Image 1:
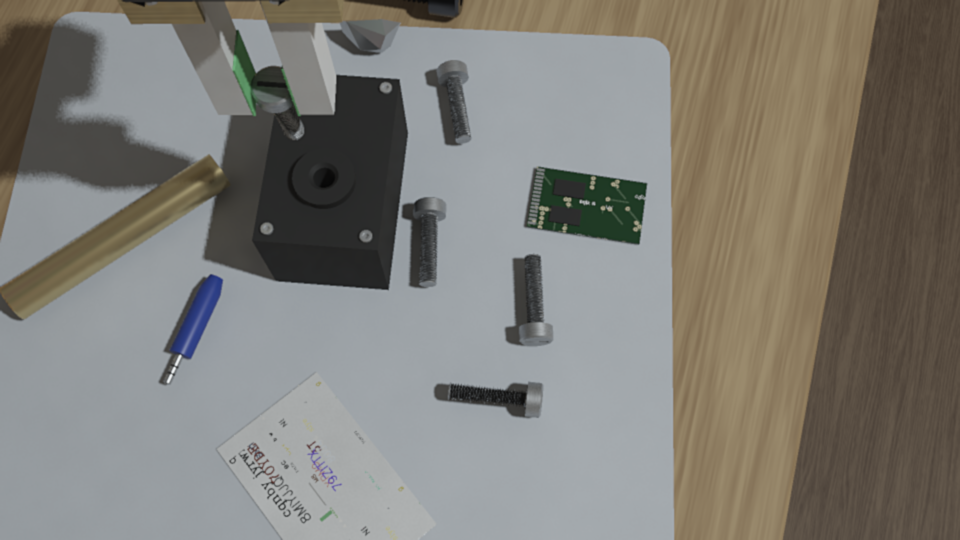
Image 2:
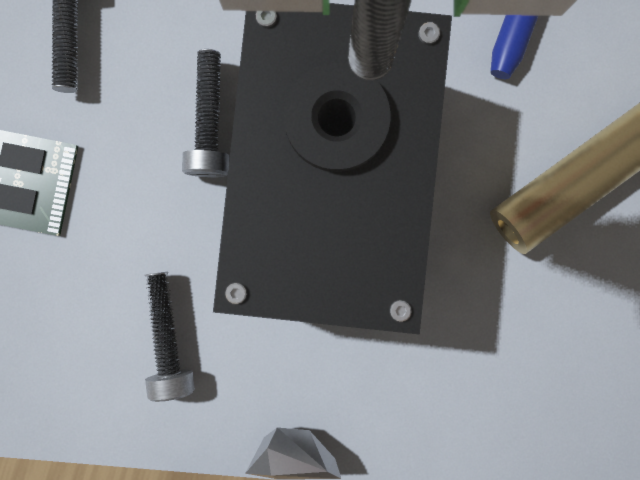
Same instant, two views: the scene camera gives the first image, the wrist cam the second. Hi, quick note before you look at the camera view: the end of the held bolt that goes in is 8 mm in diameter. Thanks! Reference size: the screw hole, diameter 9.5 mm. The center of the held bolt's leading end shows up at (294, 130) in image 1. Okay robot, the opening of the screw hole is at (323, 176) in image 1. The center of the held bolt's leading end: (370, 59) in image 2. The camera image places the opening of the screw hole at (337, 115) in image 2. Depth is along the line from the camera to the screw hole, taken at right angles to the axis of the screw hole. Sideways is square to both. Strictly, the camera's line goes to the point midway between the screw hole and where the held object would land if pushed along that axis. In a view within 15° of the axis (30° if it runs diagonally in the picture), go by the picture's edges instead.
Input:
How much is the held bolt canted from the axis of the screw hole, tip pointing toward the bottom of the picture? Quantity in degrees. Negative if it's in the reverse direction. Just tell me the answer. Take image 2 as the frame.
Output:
5

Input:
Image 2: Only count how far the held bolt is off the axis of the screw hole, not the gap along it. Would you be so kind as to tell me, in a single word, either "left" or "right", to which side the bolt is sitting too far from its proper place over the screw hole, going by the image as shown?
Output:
right

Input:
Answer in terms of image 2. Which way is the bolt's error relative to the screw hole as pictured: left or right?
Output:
Right
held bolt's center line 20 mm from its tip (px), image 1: (283, 109)
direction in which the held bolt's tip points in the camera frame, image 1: [0.01, 0.26, 0.97]
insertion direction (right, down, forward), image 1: [0.01, 0.35, 0.94]
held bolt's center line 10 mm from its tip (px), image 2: (376, 32)
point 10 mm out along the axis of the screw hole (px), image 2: (338, 105)
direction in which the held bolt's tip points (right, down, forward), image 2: [0.00, 0.11, 0.99]
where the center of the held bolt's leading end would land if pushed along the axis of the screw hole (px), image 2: (357, 115)
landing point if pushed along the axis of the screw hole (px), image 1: (311, 176)

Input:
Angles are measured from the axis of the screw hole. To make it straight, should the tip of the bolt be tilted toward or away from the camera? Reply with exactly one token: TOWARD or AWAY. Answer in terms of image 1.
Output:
TOWARD
